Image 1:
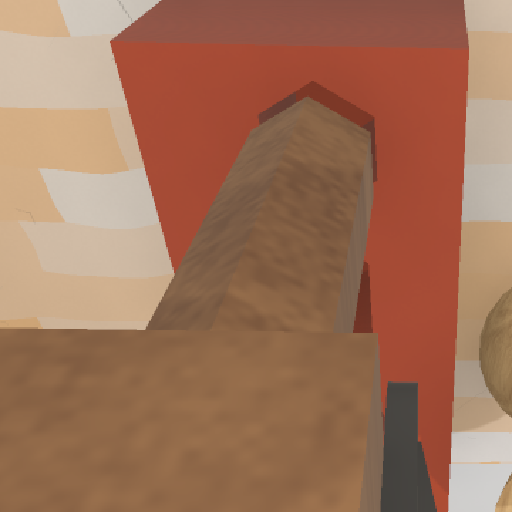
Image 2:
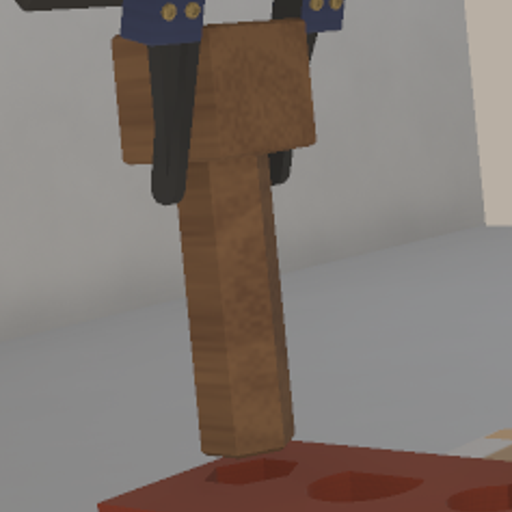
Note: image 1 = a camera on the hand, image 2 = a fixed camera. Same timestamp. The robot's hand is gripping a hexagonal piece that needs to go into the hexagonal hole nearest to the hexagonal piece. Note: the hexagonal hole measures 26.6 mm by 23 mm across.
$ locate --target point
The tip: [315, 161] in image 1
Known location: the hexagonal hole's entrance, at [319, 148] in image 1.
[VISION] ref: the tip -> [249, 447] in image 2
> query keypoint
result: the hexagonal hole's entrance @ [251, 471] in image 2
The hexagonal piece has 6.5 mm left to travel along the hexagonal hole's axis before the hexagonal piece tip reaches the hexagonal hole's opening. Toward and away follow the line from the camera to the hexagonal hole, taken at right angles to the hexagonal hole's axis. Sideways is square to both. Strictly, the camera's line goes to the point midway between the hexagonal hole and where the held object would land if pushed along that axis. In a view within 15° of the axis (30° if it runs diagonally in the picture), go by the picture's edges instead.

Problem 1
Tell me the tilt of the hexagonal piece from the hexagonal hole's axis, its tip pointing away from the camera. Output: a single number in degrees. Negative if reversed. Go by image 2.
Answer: 0
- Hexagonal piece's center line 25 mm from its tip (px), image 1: [295, 223]
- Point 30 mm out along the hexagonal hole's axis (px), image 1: [296, 219]
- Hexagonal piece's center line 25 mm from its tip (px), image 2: [240, 354]
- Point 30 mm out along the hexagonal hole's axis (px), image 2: [240, 359]
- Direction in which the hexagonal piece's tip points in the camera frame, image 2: [0.10, 1.00, 0.01]
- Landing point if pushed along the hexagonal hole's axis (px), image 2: [251, 471]
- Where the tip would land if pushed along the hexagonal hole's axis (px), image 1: [319, 148]
